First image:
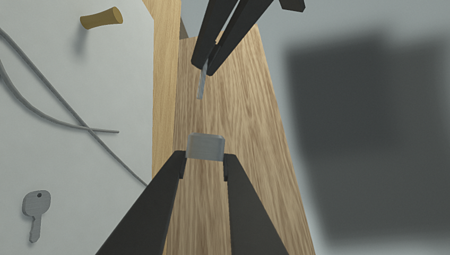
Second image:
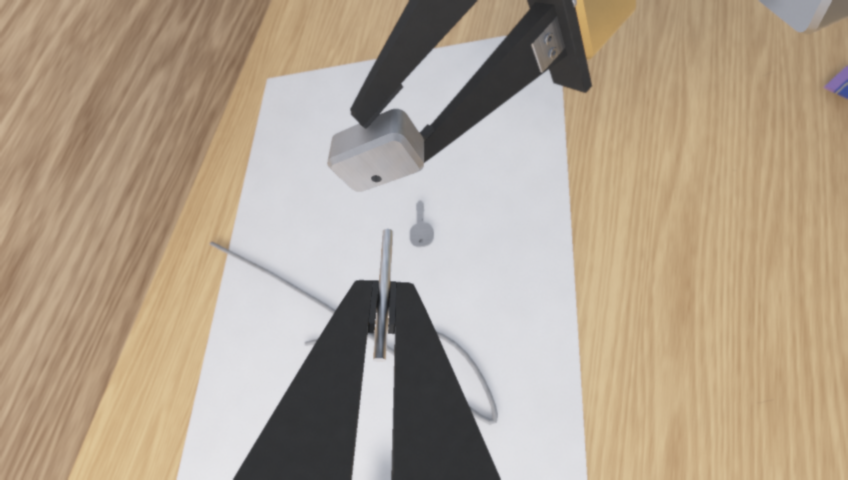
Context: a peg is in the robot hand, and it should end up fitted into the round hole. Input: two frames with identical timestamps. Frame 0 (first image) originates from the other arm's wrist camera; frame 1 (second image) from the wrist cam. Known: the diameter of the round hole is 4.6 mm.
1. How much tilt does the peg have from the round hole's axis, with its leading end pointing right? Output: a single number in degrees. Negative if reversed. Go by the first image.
-1

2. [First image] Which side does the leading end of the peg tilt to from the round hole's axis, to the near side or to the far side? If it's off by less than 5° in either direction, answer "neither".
neither

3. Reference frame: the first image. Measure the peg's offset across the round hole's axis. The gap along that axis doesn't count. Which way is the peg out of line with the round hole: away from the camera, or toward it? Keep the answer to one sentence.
It is out of line toward the camera.
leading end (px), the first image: (199, 98)
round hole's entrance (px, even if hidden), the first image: (200, 136)
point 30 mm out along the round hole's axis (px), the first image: (205, 96)
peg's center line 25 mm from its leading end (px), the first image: (204, 66)
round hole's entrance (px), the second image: (376, 178)
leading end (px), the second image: (388, 231)
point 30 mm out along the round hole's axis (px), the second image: (370, 238)
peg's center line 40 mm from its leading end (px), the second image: (381, 331)
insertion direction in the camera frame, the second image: [0.00, -0.85, 0.53]
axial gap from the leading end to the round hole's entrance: 26.3 mm
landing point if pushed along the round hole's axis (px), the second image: (391, 180)
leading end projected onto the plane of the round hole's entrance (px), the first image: (194, 135)

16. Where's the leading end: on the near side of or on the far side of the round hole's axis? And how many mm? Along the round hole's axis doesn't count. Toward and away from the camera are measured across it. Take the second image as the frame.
far side, 0.1 mm
